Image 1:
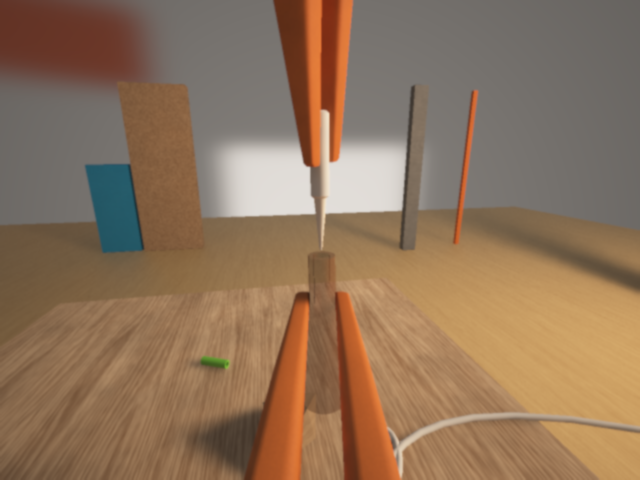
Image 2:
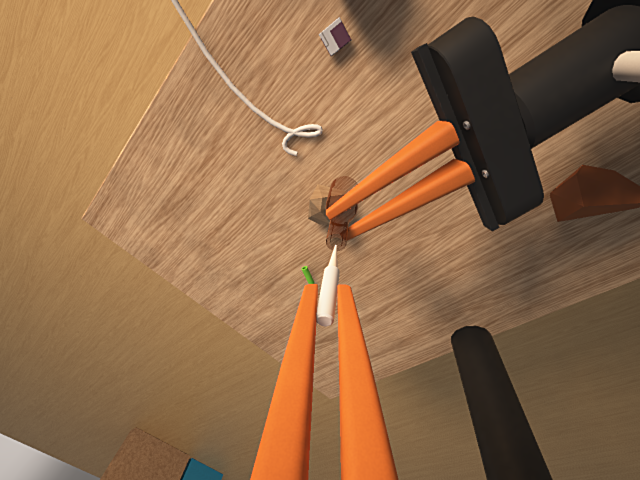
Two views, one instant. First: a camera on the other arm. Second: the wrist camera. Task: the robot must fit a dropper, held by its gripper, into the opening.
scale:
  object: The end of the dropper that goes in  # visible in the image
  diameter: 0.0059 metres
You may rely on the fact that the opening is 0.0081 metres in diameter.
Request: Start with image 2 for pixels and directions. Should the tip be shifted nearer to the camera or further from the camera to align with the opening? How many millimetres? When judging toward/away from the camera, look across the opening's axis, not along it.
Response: Nearer, 0.2 mm
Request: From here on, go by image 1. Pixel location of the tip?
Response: (320, 249)
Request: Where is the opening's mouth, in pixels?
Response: (321, 255)
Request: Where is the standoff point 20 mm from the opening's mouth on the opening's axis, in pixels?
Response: (320, 214)
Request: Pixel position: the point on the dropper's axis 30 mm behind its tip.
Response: (319, 187)
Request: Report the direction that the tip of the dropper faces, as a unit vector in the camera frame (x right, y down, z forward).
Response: [0.02, 0.96, 0.27]
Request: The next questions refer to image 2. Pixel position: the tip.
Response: (336, 245)
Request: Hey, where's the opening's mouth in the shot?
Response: (336, 242)
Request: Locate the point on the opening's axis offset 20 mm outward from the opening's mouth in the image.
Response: (333, 261)
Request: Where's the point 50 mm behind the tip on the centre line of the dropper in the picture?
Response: (327, 302)
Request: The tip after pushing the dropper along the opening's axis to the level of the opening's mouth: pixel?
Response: (336, 243)
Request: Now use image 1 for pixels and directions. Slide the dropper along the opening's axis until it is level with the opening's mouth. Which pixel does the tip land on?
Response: (320, 255)
